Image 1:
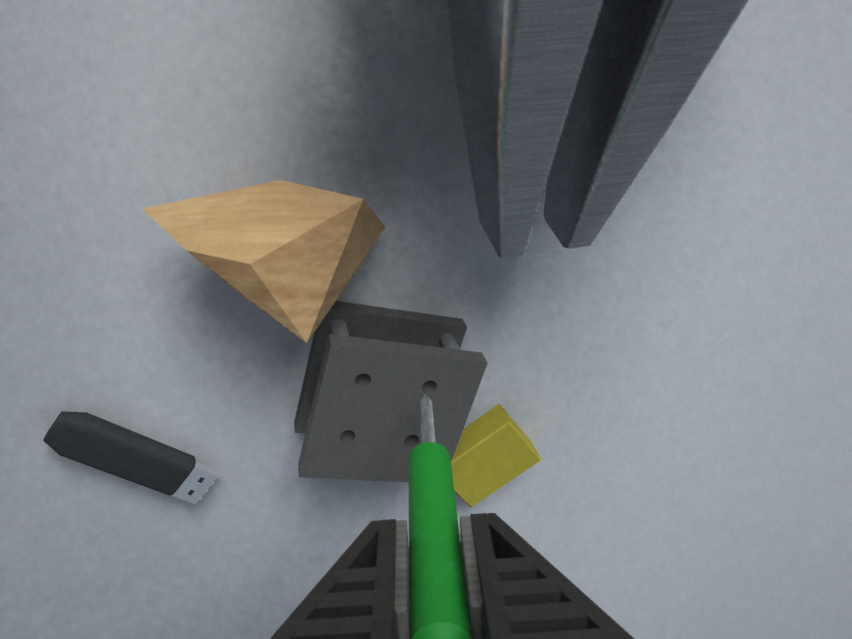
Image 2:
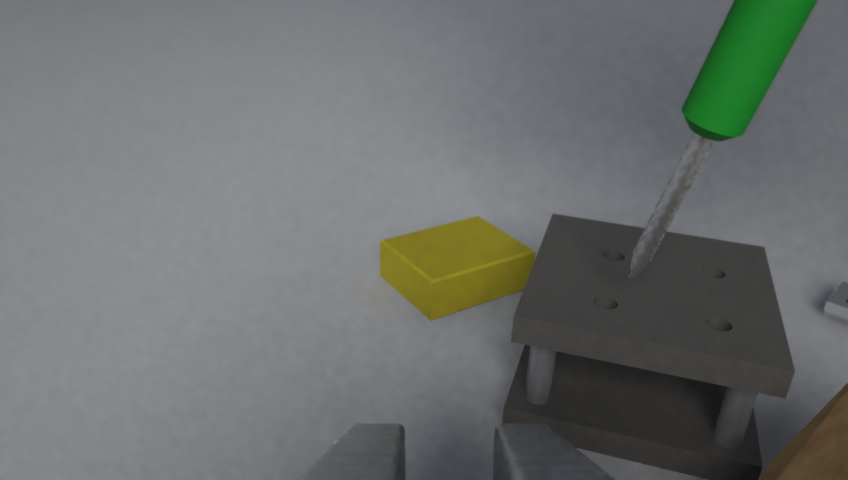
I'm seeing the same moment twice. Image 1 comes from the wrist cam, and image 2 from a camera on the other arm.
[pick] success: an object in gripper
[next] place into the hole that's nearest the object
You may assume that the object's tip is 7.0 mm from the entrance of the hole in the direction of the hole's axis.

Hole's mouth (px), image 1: [429, 386]
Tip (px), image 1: [425, 394]
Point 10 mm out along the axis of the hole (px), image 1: [437, 407]
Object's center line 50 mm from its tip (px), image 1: [432, 510]
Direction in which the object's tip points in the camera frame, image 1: [-0.03, -0.37, 0.93]
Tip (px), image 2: [630, 278]
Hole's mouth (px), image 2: [605, 303]
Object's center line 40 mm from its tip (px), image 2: [738, 71]
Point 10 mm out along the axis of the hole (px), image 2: [613, 255]
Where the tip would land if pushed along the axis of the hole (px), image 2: [623, 311]
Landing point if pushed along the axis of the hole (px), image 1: [419, 380]

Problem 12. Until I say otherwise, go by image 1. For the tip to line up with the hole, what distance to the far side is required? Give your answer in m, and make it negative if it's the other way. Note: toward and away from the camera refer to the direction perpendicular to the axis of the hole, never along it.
0.0034

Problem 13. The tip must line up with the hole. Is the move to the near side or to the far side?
Far side

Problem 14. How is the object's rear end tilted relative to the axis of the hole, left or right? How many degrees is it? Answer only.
Left, 8 degrees

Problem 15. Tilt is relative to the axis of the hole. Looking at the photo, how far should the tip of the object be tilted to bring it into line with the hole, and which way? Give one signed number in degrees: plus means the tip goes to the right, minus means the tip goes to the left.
-8°

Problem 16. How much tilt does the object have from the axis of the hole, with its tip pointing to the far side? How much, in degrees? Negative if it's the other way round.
12

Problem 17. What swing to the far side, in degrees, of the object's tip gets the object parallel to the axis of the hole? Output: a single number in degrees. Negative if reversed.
-12

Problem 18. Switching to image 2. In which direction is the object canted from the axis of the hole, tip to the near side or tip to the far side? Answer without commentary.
Far side

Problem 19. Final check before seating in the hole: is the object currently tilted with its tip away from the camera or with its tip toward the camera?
It is tilted with its tip 5° away from the camera.

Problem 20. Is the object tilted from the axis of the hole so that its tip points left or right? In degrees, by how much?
Left, 13 degrees

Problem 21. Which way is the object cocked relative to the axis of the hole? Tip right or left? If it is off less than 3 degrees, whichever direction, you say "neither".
Left
